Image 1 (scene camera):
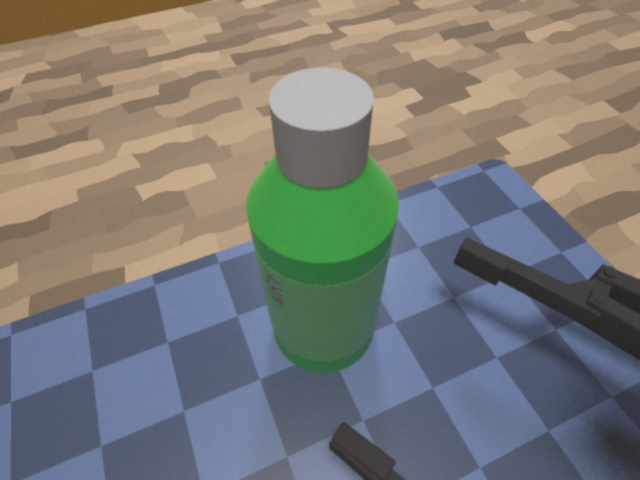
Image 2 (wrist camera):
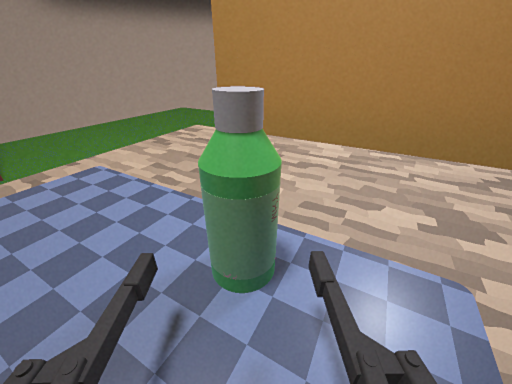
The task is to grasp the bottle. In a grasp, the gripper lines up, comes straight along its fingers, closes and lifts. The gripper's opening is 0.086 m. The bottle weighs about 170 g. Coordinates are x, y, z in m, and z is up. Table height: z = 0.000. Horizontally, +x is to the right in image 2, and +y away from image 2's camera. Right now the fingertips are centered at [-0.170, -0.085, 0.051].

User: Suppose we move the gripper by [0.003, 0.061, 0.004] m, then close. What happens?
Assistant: It's held firmly, and lifts cleanly.

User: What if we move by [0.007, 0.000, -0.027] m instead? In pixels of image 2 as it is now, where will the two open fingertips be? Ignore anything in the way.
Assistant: [176, 292] and [314, 289]

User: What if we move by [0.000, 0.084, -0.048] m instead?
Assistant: [199, 230] and [285, 229]
